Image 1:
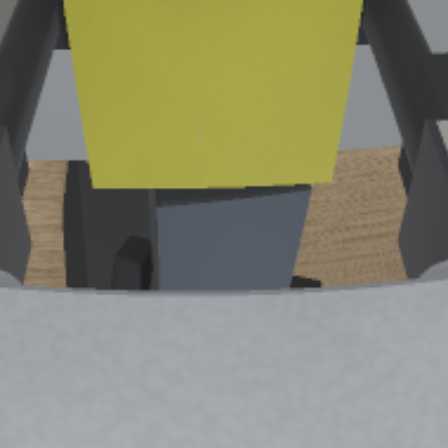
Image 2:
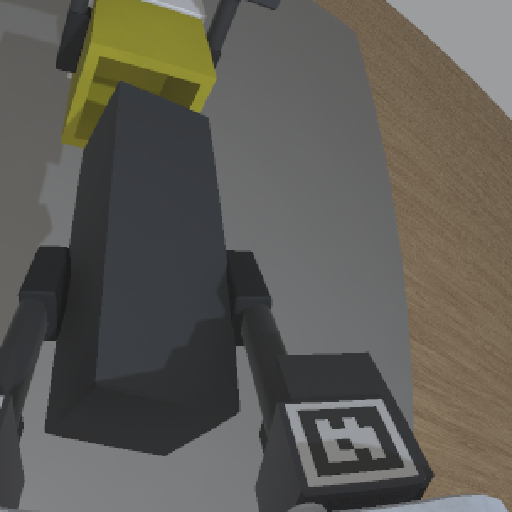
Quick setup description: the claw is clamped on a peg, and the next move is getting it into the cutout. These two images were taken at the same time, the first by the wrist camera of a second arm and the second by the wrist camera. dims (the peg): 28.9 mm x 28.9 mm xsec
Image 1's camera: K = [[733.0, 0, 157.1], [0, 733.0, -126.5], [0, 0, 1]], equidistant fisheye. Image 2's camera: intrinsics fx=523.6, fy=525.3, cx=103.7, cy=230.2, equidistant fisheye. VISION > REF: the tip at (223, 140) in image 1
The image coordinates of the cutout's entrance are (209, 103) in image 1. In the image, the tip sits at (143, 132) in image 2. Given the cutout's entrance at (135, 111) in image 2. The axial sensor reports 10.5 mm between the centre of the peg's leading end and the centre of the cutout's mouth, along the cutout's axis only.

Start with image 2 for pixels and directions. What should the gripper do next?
Turn the peg 6.8° anticlockwise, as seen from its tail end. Move the peg 3 mm to the left. Then slide it straight in.
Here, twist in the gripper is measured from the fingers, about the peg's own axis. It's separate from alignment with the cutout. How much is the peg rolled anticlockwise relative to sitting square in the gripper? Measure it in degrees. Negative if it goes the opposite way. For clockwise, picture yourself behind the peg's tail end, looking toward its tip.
-24.7
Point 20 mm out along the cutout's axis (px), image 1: (209, 169)
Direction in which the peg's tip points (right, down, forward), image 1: [-0.02, -0.88, -0.47]
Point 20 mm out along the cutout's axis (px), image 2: (135, 150)
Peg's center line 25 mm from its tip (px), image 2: (143, 188)
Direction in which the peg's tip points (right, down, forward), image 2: [0.06, -0.74, 0.67]
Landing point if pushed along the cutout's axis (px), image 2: (143, 113)
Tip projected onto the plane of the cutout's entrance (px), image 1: (224, 103)
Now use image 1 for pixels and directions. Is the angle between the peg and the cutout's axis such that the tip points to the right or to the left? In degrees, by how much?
1.4° right
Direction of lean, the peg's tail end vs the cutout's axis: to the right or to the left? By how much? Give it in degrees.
1.4° left
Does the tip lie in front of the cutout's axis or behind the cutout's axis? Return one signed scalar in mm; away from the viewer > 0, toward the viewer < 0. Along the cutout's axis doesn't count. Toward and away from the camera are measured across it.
0
